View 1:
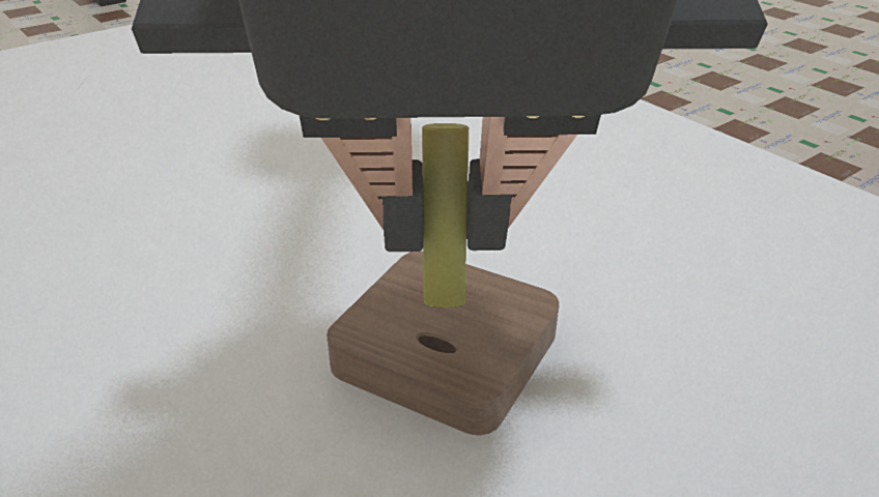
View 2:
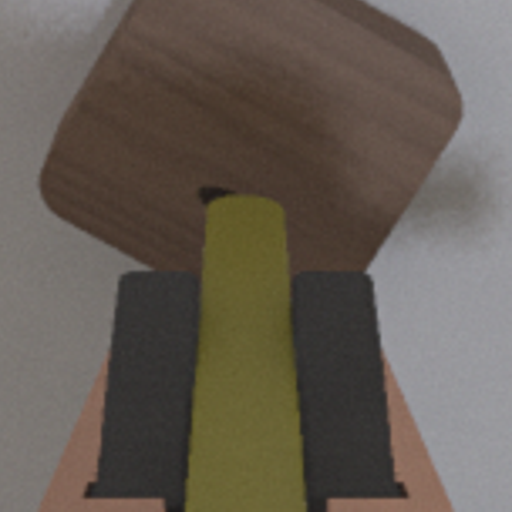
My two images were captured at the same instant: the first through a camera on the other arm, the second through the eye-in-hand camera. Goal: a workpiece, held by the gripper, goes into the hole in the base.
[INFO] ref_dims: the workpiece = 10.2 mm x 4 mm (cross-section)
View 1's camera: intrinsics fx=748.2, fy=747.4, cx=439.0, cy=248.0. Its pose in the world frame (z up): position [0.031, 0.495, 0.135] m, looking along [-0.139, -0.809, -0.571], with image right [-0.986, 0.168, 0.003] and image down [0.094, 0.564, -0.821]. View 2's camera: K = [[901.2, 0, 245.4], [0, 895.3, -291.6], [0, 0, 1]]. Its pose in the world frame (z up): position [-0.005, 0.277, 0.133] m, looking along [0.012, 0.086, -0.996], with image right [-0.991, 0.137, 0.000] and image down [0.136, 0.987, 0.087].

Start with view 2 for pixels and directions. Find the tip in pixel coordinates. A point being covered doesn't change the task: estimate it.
[245, 208]

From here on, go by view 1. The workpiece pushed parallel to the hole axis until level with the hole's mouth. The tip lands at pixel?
[444, 327]

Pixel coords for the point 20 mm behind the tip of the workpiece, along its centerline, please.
[444, 233]

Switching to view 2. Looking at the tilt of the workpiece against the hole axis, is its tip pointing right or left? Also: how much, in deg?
0°

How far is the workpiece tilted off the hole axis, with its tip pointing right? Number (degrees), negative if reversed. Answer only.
0

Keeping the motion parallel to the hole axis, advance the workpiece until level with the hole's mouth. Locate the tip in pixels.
[245, 173]

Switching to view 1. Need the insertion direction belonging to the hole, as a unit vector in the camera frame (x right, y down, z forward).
[0.00, 0.82, 0.57]

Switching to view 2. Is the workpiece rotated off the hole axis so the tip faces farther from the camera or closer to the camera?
farther

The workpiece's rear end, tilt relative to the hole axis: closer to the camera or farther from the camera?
closer

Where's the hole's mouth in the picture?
[232, 211]

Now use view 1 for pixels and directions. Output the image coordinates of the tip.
[444, 303]

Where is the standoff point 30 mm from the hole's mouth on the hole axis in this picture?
[437, 241]

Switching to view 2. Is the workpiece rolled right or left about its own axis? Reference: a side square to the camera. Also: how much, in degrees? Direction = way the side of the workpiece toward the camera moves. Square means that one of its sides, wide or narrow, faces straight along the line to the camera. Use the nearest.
3° right

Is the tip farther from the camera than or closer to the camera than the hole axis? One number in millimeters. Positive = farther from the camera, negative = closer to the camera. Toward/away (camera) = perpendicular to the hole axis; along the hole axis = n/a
-5.6

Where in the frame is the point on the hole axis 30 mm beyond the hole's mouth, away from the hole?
[227, 387]

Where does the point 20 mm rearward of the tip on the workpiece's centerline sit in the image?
[245, 312]

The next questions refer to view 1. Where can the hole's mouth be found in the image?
[437, 342]

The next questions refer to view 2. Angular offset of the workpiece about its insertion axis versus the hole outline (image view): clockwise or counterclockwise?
counterclockwise

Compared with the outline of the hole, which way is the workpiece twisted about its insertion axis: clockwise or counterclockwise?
It's twisted counterclockwise.
